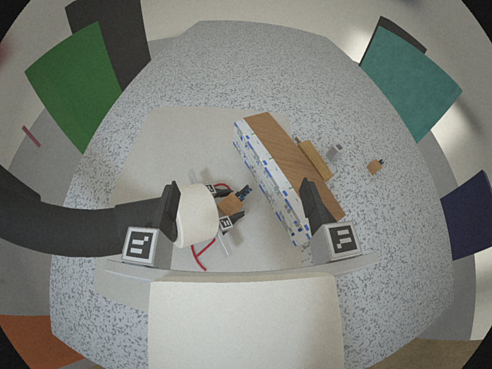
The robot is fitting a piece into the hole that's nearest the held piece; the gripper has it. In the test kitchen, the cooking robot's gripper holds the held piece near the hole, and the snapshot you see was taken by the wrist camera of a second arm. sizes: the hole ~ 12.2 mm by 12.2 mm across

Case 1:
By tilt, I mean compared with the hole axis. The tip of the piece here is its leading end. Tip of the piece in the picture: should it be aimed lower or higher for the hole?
lower

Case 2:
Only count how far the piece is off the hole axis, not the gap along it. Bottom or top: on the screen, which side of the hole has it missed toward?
top
